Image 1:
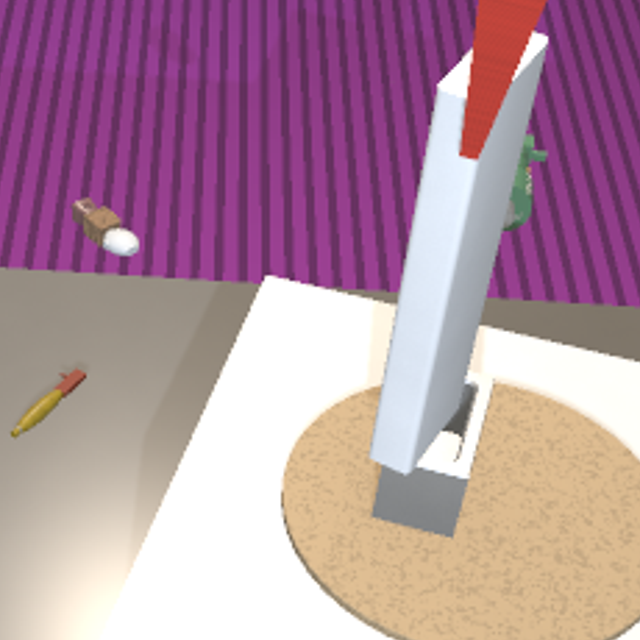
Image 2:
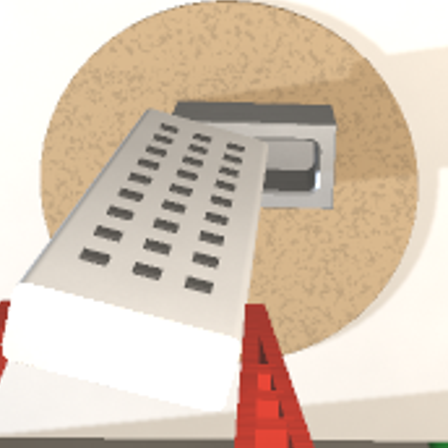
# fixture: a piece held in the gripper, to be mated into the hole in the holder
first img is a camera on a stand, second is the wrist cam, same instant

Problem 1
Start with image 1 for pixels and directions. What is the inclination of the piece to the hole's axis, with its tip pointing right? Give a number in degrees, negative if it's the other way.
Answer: 0
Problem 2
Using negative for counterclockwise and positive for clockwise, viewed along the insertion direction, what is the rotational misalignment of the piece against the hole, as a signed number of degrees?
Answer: +15°
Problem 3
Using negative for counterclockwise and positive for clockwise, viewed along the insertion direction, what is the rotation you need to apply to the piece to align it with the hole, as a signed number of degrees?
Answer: -15°
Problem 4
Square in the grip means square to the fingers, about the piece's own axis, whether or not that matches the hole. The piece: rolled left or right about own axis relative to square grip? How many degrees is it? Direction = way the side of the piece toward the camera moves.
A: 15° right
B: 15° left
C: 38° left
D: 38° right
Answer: B
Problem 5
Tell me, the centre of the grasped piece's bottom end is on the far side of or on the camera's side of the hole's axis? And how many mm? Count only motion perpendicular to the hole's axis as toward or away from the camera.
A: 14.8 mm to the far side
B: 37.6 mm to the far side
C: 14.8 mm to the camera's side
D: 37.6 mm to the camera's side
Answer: C
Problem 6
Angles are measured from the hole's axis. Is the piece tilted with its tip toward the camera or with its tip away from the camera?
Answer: It's tilted 2° with its tip away from the camera.
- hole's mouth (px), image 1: (441, 415)
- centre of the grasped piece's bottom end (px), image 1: (414, 430)
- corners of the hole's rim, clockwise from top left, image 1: (429, 371), (477, 383), (454, 462), (404, 449)
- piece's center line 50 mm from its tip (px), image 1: (441, 306)
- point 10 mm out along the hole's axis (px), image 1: (447, 392)
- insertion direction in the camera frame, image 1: [-0.05, 0.67, 0.74]
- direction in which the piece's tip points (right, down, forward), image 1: [-0.03, 0.65, 0.76]
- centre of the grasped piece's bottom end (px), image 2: (202, 147)
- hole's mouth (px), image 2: (252, 165)
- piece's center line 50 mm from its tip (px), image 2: (181, 199)
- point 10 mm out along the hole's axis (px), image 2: (251, 175)
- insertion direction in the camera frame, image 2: [-0.04, -0.32, 0.95]
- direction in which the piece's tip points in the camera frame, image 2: [-0.01, -0.32, 0.95]
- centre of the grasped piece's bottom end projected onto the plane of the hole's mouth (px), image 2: (203, 143)
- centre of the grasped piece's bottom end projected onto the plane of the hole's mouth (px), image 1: (412, 441)
